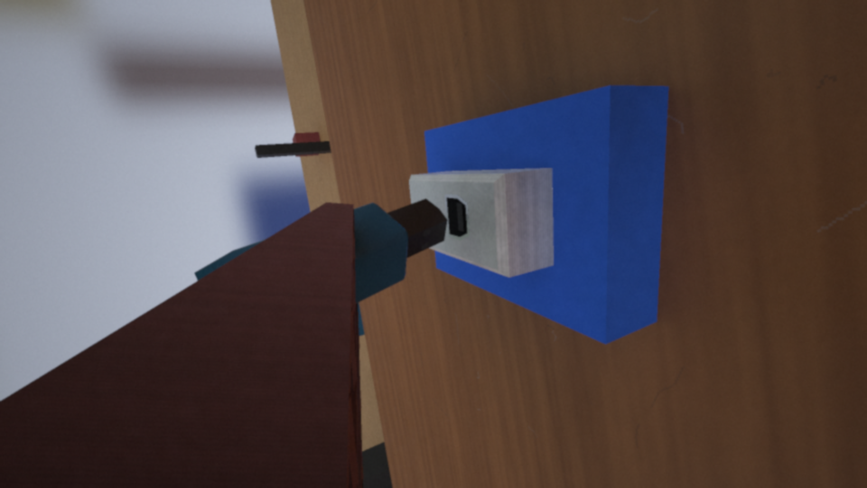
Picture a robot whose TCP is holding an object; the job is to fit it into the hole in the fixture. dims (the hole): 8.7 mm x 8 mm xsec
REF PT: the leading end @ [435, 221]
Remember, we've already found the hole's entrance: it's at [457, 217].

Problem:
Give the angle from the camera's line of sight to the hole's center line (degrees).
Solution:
60
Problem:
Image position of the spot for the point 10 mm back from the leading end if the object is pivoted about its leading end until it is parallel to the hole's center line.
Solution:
[393, 228]
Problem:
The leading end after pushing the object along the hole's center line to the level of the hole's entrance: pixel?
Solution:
[457, 217]
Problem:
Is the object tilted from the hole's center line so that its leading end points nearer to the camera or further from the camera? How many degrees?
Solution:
8° further
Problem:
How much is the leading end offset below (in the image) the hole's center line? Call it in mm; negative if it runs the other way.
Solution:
0.0
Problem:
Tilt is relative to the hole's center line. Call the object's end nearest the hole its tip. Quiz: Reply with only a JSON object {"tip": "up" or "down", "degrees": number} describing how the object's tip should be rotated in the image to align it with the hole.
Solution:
{"tip": "down", "degrees": 11}
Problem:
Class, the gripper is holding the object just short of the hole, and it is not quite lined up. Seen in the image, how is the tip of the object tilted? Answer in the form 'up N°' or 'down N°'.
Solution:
up 11°
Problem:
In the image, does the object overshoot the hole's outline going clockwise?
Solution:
Yes.
